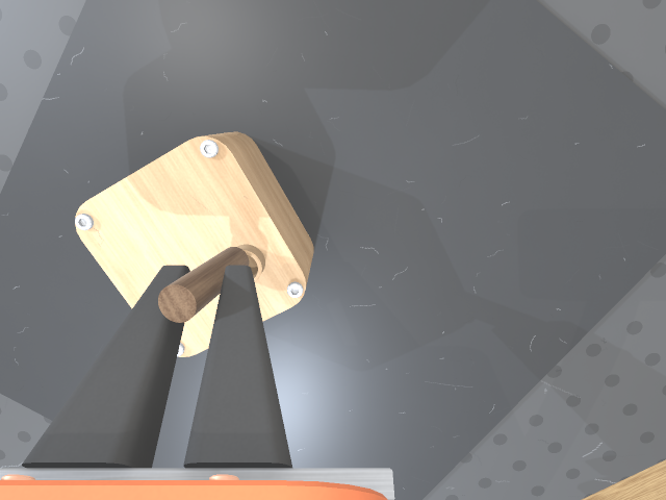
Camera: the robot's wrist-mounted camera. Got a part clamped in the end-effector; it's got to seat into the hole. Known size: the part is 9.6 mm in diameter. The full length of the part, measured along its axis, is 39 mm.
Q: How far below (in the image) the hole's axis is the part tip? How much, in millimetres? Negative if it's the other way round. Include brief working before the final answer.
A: Tip at [234, 261], hole at [243, 268]
Gap along the axis ≈ 2.2 mm
Pushed straight in, it lands at [236, 258]
Its miss has a component of 9.4 px up in the image
Scale that way ≈ 2.85 px/mm
Offset = 9.4 / 2.85 = 3.3 mm
Answer: -3.3
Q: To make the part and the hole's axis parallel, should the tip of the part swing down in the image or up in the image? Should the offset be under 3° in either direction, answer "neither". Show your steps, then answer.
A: Tip at [234, 261]
30 mm back along its center line: [193, 291]
If it were straight, that would be at [206, 298]
The difference has a component of 7.0 px up in the image
At about 3.58 px/mm, that's 7.0 / 3.58 = 2.0 mm
Its back end leans asin(2.0 / 30) = 4° that way, so its tip points down in the image
Answer: up
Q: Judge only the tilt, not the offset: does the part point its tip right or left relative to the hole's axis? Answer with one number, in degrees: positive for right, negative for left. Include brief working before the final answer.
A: Tip at [234, 261]
30 mm back along its center line: [193, 291]
If it were straight, that would be at [206, 298]
The difference has a component of 12.1 px left
At about 3.84 px/mm, that's 12.1 / 3.84 = 3.2 mm
Its back end leans asin(3.2 / 30) = 6° that way, so its tip points right
Answer: 6
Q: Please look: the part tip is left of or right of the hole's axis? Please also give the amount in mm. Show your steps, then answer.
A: Tip at [234, 261], hole at [243, 268]
Gap along the axis ≈ 2.2 mm
Pushed straight in, it lands at [236, 258]
Its miss has a component of 6.0 px left
Scale that way ≈ 2.99 px/mm
Offset = 6.0 / 2.99 = 2.0 mm
Answer: left, 2.0 mm
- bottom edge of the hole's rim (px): [244, 282]
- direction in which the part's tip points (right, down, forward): [0.13, -0.24, 0.96]
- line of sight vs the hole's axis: 24°
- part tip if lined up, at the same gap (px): [241, 270]
